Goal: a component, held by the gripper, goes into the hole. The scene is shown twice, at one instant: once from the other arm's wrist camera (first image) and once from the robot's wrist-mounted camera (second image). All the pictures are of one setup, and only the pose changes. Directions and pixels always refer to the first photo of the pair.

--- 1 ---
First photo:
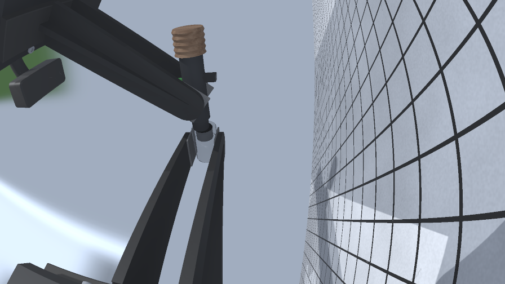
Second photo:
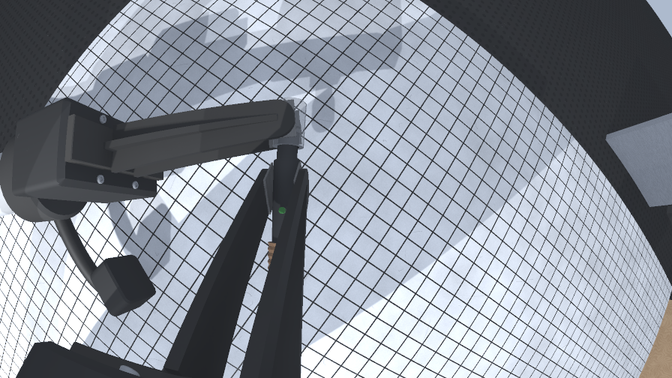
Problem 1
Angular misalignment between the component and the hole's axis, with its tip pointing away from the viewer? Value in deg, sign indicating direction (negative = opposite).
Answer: -2.1
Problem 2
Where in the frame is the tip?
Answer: (201, 127)
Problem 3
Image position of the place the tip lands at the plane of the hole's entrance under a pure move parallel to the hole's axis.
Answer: (201, 127)
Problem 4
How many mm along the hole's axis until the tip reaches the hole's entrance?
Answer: 0 mm

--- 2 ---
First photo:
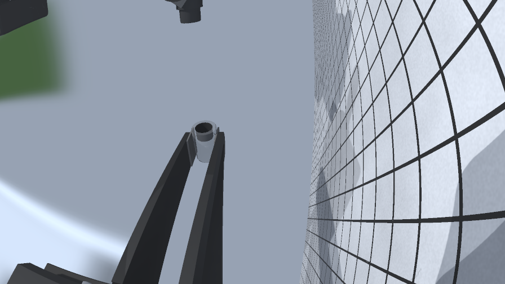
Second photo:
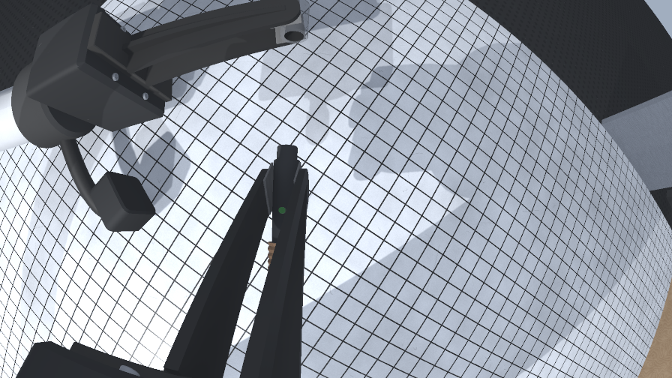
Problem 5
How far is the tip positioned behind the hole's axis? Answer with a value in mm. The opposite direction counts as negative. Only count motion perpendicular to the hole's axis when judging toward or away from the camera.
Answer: 0
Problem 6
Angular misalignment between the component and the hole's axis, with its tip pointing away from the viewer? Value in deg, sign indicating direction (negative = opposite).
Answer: 0.0
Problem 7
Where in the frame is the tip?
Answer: (190, 21)
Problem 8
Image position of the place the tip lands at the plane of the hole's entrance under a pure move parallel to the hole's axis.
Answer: (203, 127)
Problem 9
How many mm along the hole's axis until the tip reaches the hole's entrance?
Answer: 64 mm

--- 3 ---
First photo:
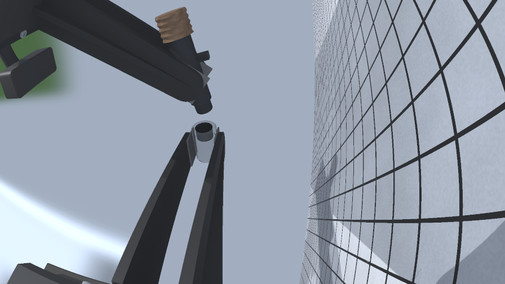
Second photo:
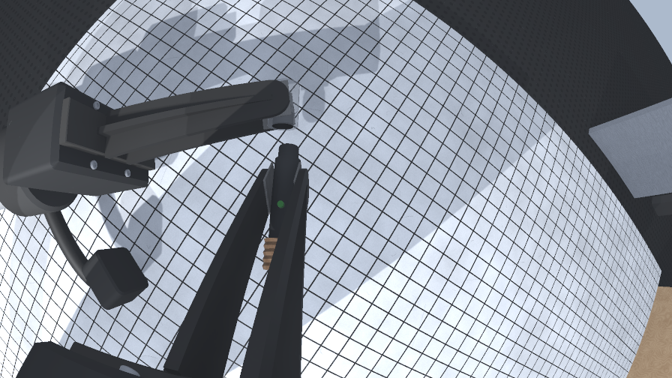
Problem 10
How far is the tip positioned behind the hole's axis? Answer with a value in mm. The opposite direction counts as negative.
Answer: 3
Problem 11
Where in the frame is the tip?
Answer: (204, 109)
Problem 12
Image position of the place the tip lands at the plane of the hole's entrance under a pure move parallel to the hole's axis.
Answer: (206, 124)
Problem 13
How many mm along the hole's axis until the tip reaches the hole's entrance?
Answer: 11 mm

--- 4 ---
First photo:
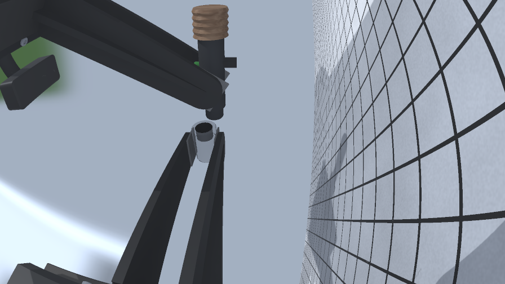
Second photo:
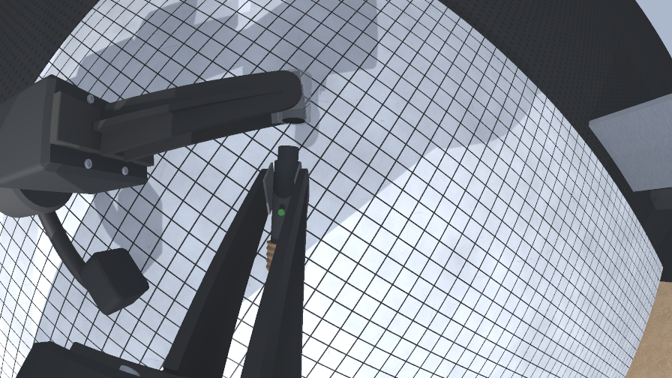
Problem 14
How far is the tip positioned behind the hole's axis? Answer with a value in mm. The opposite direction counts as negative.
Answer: -5
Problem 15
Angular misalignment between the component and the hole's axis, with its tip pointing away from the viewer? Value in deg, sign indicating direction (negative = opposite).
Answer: 2.8
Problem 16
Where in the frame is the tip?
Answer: (214, 115)
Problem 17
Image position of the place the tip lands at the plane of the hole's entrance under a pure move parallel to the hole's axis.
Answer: (216, 130)
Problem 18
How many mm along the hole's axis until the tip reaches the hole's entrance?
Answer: 11 mm

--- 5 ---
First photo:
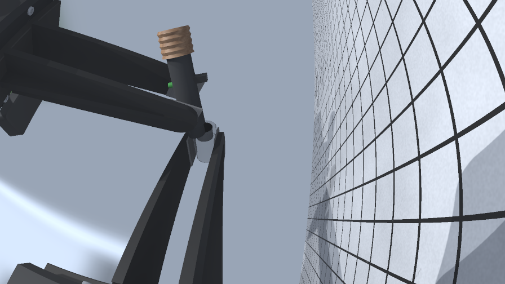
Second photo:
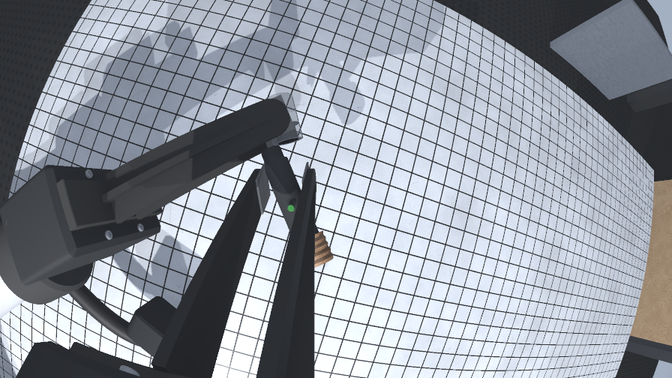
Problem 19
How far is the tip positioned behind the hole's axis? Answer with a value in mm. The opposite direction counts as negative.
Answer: -9
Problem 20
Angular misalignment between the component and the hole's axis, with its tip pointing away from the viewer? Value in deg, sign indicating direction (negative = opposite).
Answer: -9.8
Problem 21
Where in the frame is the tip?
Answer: (196, 134)
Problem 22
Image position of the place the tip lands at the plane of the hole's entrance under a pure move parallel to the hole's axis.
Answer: (197, 137)
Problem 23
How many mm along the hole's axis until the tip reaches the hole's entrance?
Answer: 2 mm

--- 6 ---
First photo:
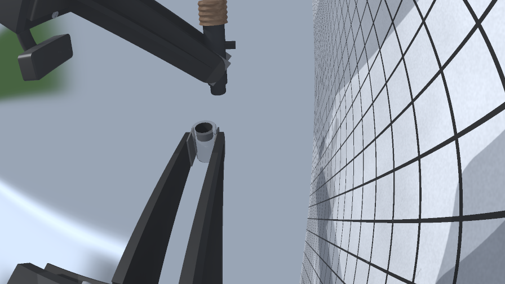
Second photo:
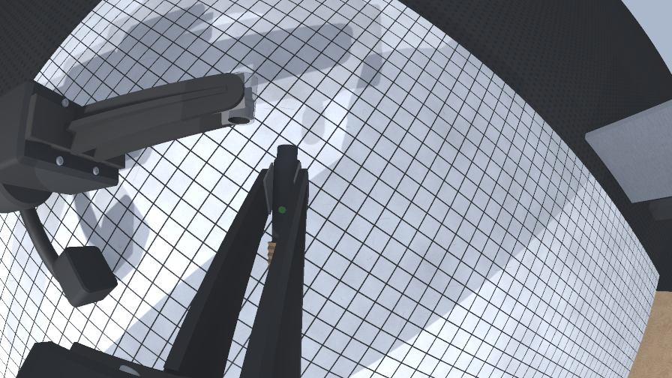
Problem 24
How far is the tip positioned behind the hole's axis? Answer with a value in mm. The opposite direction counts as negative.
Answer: 22
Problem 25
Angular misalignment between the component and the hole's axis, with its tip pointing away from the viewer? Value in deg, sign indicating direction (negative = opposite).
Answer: 0.0
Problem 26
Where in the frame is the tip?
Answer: (218, 92)
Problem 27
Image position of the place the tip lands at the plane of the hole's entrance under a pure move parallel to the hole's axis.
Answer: (219, 107)
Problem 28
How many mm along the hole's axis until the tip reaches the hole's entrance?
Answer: 12 mm
